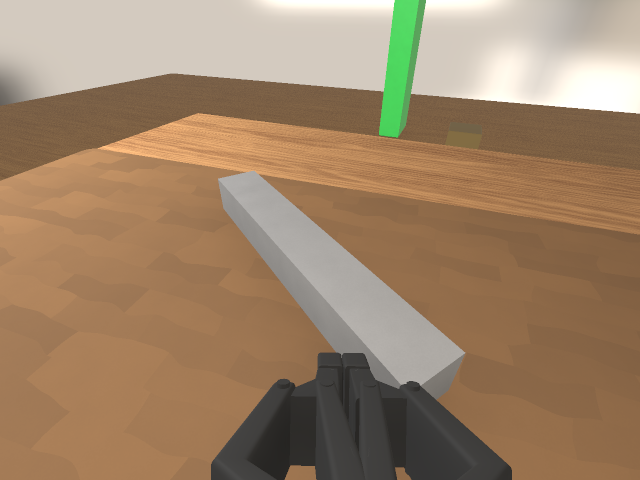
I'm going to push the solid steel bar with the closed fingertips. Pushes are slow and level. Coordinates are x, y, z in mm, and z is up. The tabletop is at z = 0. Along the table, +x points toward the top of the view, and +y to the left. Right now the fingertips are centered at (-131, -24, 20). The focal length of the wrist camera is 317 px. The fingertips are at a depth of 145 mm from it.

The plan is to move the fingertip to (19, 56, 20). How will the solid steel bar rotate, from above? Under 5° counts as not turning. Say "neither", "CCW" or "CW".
neither

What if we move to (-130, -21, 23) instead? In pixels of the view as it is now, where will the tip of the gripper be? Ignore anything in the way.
(334, 376)

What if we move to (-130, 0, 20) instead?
(288, 378)

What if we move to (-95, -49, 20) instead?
(381, 320)

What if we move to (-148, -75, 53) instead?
(493, 375)
